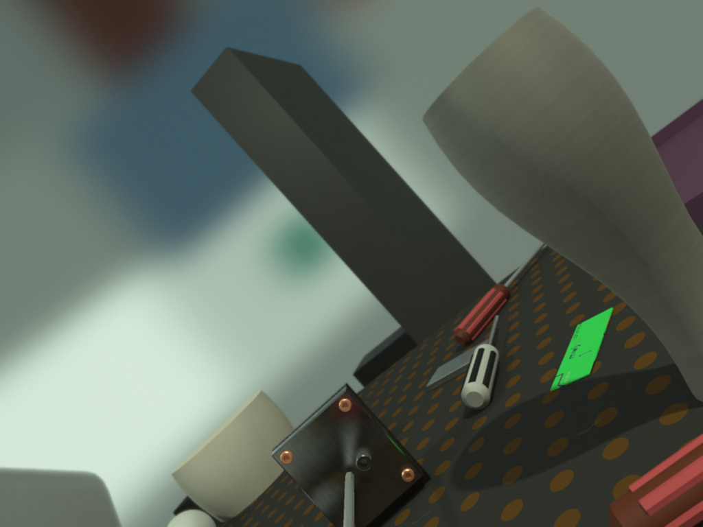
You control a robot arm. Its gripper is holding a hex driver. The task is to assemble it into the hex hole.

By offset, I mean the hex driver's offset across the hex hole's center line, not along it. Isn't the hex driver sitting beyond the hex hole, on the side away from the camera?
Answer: Yes
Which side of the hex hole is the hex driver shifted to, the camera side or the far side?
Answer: The far side, 5.7 mm.
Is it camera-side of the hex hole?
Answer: No.
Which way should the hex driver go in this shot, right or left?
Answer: It should go right.
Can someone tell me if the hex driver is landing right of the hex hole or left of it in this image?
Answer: It's landing left of it.
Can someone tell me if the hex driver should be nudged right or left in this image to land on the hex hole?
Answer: It should be nudged right.
